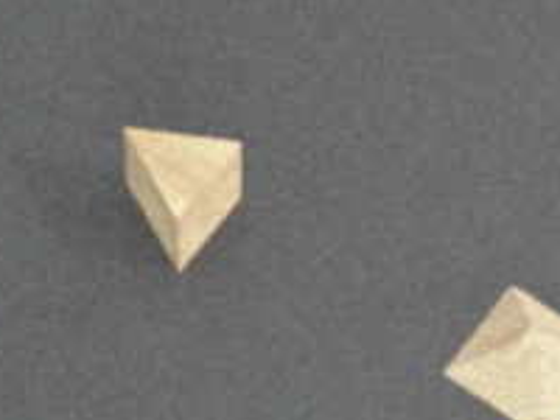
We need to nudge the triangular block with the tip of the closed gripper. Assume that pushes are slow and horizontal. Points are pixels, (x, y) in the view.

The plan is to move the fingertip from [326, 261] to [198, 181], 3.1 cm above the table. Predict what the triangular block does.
It slides along with almost no turn.
